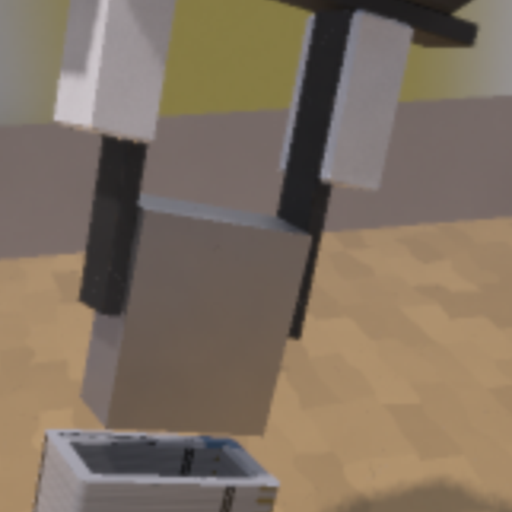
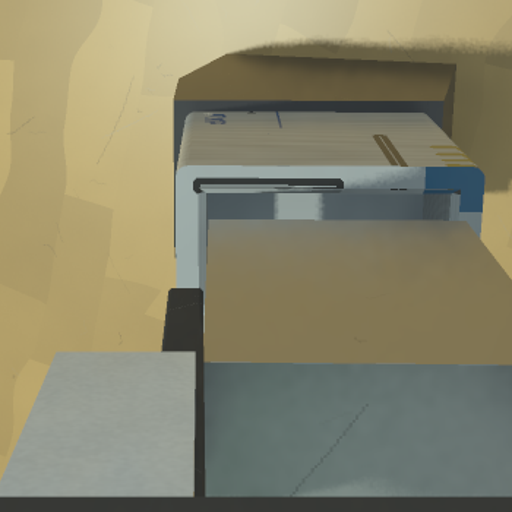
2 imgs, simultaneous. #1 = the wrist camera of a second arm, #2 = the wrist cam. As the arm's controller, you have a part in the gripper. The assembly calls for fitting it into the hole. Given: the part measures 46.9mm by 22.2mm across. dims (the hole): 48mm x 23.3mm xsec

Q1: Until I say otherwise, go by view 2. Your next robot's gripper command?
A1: It's lined up and straight, so guide it straight in.

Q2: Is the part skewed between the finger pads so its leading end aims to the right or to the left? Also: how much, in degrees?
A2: 1 deg right
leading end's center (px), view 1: (172, 417)
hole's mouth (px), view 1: (163, 457)
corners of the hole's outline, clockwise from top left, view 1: (69, 437), (222, 444), (255, 476), (95, 472)
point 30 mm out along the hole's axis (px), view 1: (184, 356)
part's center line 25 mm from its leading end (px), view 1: (190, 331)
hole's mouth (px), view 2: (327, 251)
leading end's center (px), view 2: (334, 276)
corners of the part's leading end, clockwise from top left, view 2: (208, 219), (465, 220), (457, 332), (208, 330)
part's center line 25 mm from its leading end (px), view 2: (352, 334)
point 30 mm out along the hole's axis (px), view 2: (345, 314)
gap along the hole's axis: 12.3 mm
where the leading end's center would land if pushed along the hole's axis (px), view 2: (327, 253)
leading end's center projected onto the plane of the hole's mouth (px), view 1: (164, 457)
